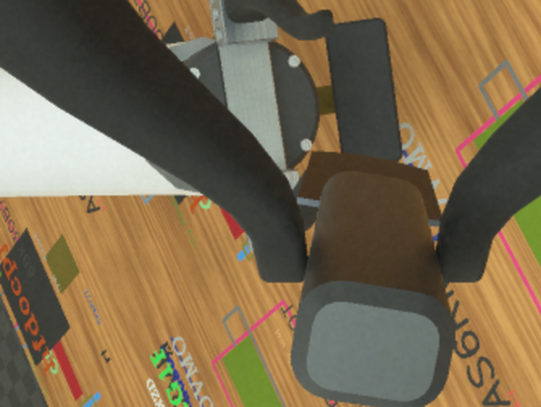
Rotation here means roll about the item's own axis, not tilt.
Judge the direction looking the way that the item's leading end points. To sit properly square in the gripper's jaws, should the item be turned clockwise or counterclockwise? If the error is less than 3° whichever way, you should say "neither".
Counterclockwise
